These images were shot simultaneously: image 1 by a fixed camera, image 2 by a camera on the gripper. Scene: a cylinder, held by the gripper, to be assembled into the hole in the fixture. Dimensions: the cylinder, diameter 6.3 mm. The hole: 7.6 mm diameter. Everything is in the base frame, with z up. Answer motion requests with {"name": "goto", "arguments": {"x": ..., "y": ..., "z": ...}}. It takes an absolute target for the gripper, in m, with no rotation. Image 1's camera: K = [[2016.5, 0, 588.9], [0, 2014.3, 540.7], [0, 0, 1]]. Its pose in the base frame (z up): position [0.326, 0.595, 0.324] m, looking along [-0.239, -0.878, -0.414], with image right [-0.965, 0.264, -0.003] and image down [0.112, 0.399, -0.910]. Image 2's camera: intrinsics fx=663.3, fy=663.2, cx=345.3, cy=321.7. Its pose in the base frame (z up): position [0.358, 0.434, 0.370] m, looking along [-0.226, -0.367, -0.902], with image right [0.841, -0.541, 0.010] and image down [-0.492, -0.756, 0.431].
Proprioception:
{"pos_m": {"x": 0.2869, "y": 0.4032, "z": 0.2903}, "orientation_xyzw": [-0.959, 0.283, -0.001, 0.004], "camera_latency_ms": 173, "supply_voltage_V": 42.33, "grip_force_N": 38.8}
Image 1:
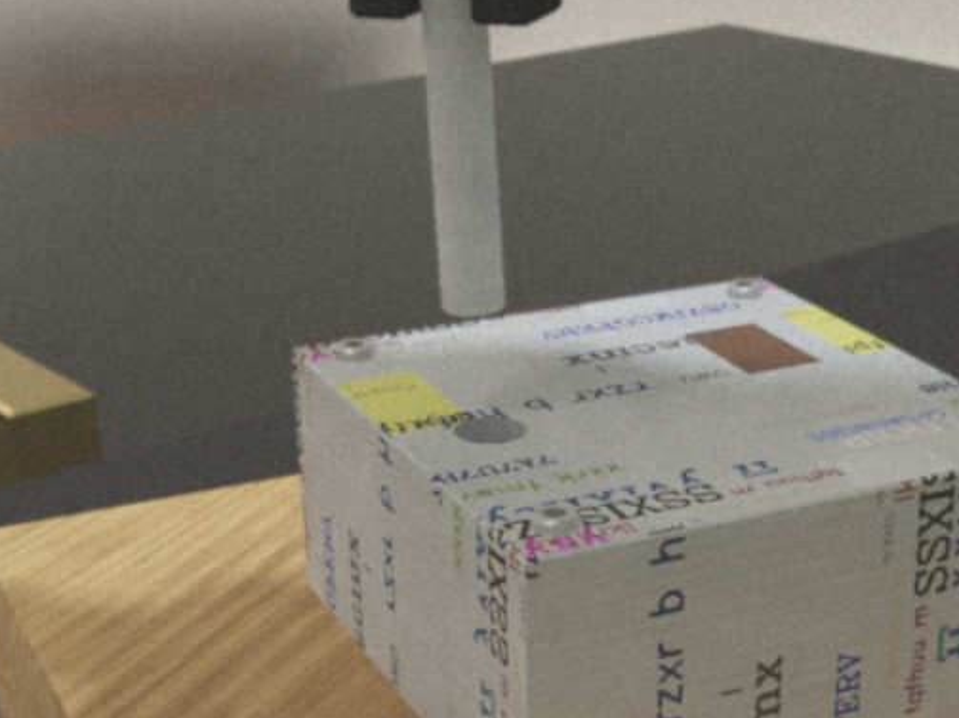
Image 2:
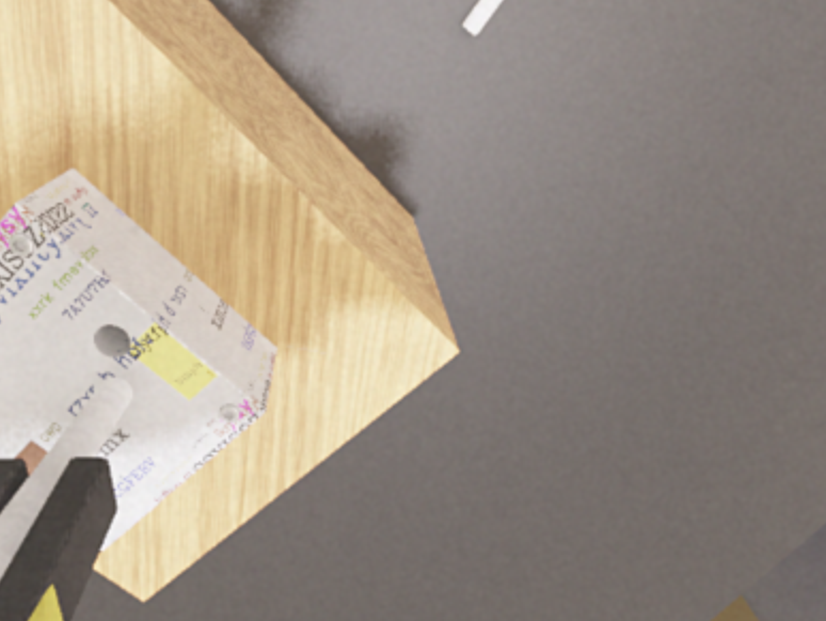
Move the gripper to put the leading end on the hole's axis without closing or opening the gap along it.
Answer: {"name": "goto", "arguments": {"x": 0.2868, "y": 0.4093, "z": 0.2903}}
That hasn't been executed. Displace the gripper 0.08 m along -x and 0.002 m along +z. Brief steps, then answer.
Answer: Now at {"x": 0.2869, "y": 0.4032, "z": 0.2903}
Move by {"x": -0.0800, "y": 0.0000, "z": 0.0020}
x: 0.2869 - 0.0800 = 0.2069
y: 0.4032 + 0.0000 = 0.4032
z: 0.2903 + 0.0020 = 0.2923
=> {"name": "goto", "arguments": {"x": 0.2069, "y": 0.4032, "z": 0.2923}}
